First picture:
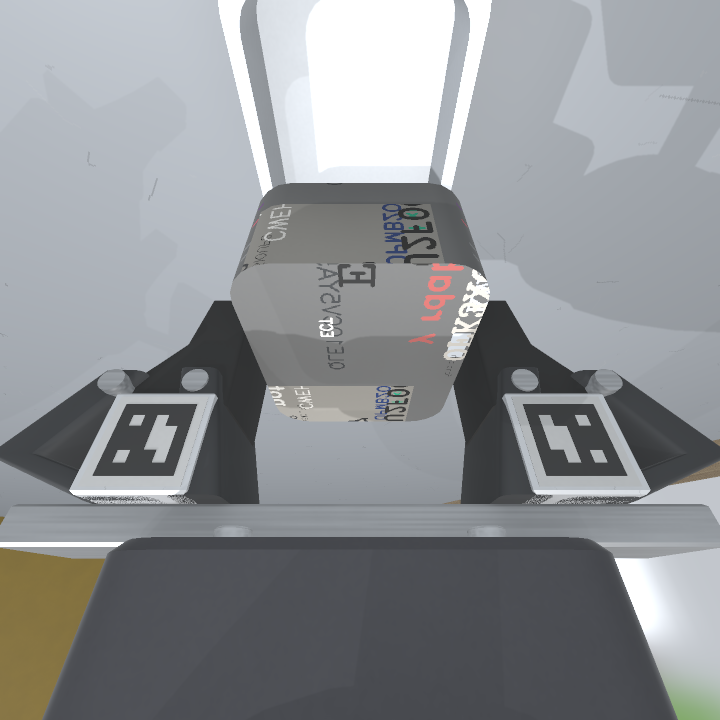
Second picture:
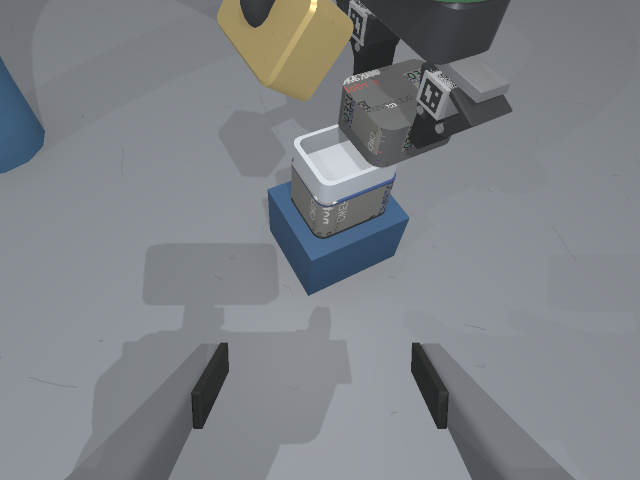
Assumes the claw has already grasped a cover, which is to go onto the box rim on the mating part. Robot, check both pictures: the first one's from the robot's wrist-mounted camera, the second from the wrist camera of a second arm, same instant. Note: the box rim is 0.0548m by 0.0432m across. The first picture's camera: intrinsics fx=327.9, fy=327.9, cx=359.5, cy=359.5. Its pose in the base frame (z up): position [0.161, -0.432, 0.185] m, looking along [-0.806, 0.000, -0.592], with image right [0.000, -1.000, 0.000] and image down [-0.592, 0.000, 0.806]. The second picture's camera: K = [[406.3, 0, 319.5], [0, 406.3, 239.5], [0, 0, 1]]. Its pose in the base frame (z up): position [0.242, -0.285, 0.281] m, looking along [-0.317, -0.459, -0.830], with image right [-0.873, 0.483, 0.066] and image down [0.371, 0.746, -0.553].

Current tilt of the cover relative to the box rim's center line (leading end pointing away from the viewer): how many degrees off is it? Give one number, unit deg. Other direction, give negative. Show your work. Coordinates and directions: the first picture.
If it were straight, the cover would be seen about 41° from end-on
It's seen about 41° from end-on
Its tail end leans 41 - 41 = 0°
Answer: 0

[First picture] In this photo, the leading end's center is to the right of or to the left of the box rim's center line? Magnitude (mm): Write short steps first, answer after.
Leading end at (359, 288), box rim at (356, 158)
Gap along the axis ≈ 1.0 mm
Pushed straight on, it lands at (359, 286)
Its miss has a component of 4.4 px to the right
Scale that way ≈ 3.93 px/mm
Offset = 4.4 / 3.93 = 1.1 mm
Answer: Right, 1.1 mm

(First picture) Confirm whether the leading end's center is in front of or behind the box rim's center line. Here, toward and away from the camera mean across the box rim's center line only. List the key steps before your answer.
The first picture: leading end at (359, 288), box rim at (356, 158)
The second picture: leading end at (393, 130), box rim at (346, 148)
Let g be the gap along the axis, d the offset away from the first picture's camera, and s the offset to the right in the first picture
s ≈ 1.1 mm
In the first picture it looks 32.7 mm out along the axis: 0.38 g + 0.93 d - 0.02 s = 32.7
In the second picture it looks 15.7 mm out along the axis: 0.73 g + 0.41 d + 0.54 s = 15.7
Solving: g = 1.2 mm, d = 34.7 mm
Answer: Behind
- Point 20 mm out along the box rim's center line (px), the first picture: (355, 208)
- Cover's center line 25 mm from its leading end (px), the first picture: (359, 355)
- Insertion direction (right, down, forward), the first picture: [0.00, -0.81, 0.59]
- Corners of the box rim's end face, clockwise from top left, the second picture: (289, 139), (365, 114), (404, 158), (324, 188)
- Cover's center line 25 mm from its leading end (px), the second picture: (403, 96)
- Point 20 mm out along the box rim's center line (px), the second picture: (351, 122)
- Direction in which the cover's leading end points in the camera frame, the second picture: [-0.07, 0.55, 0.83]
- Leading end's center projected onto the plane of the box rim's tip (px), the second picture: (393, 131)
